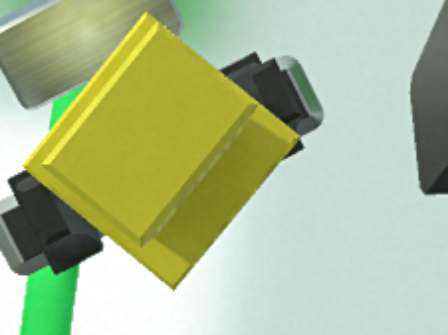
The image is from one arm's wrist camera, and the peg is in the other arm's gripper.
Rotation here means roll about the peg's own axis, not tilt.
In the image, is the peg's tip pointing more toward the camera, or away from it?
toward
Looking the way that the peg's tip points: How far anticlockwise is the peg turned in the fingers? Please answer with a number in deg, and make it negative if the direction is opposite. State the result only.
-24
